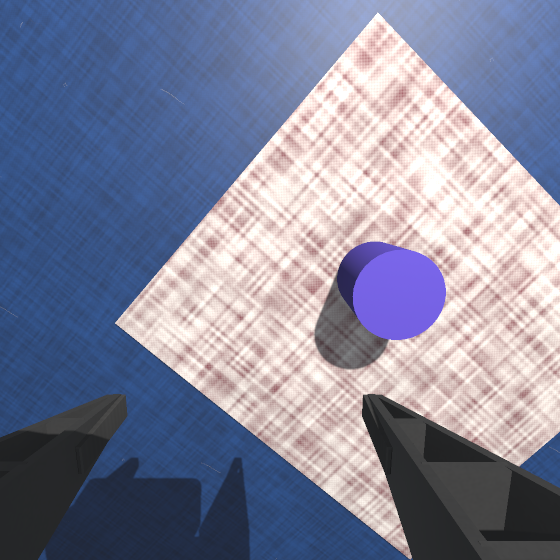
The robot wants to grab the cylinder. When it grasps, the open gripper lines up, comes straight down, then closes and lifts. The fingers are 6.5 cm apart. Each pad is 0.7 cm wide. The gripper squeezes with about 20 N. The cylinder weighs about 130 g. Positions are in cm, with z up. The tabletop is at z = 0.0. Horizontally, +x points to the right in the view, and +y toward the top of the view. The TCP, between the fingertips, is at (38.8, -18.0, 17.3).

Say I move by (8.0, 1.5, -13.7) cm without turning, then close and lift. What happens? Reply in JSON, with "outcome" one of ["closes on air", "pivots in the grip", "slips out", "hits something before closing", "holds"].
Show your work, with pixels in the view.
Open fingertips: (338, 270) and (438, 270)
Their height above the table: 3.6 cm
Way in: clear.
The fingers overlap it by 2.3 cm from their tips.
Width at the pads: 5.1 cm
Once gripped, the pads press on it about 15° from head-on.
Weight: about 130 g
Center of mass: (384, 285), 1.2 cm horizontally from the middle of where it's gripped
The pads can hold that.
Answer: {"outcome": "holds"}

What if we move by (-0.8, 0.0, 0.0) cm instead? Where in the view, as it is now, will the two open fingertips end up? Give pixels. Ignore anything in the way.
(99, 405) and (334, 405)

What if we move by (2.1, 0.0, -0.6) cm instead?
(208, 394) and (430, 394)

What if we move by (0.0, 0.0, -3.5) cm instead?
(166, 354) and (341, 354)

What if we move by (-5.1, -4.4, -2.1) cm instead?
(18, 486) and (200, 486)

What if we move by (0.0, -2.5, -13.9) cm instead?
(218, 328) and (313, 328)

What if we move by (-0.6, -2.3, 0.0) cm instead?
(113, 478) and (338, 478)

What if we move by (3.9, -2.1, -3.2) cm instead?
(272, 410) and (444, 410)

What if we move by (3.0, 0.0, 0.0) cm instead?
(234, 405) and (470, 405)
